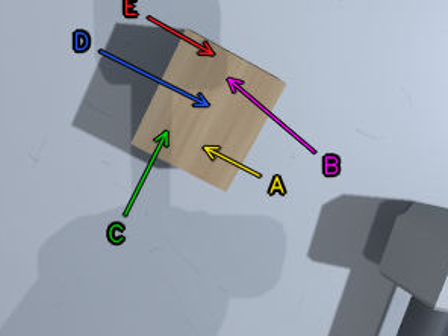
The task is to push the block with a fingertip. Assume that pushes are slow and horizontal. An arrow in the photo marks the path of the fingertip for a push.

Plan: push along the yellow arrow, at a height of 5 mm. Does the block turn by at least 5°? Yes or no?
Yes
